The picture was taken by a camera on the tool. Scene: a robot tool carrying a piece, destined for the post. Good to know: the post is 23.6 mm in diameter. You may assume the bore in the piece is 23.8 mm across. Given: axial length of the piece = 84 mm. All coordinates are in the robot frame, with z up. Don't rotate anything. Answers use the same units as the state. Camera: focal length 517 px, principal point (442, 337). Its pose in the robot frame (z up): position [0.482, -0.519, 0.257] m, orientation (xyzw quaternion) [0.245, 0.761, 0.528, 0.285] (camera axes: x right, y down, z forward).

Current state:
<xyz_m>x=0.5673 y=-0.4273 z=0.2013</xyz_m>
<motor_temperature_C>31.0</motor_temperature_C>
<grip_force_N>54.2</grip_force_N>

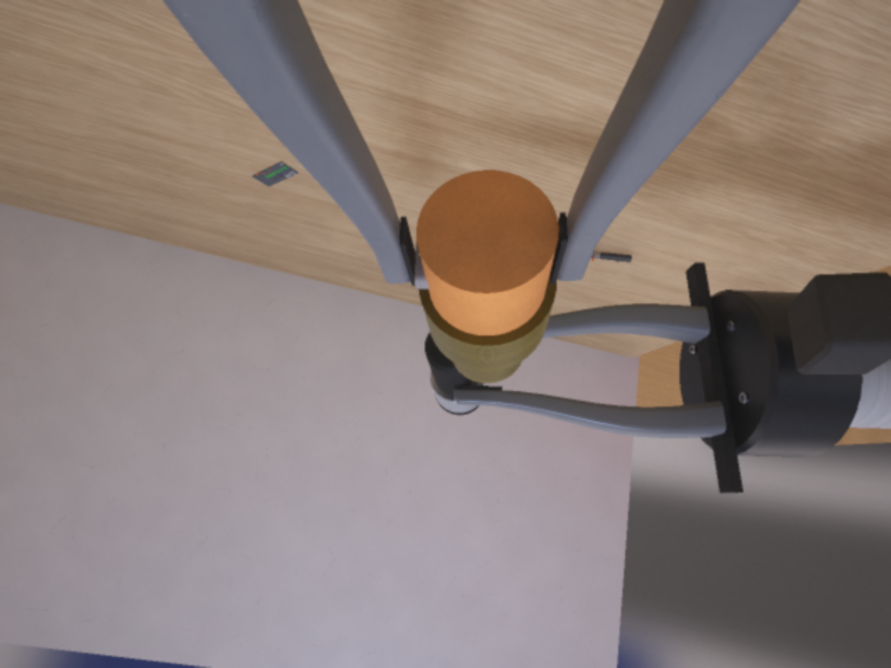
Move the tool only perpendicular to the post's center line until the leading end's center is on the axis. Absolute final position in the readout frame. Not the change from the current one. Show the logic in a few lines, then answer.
Now at x=0.5673 y=-0.4273 z=0.2013
Move by x=0.0129 y=-0.0099 z=-0.0057
x: 0.5673 + 0.0129 = 0.5802
y: -0.4273 - 0.0099 = -0.4372
z: 0.2013 - 0.0057 = 0.1956
Answer: x=0.5802 y=-0.4372 z=0.1956
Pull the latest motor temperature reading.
31.0 C
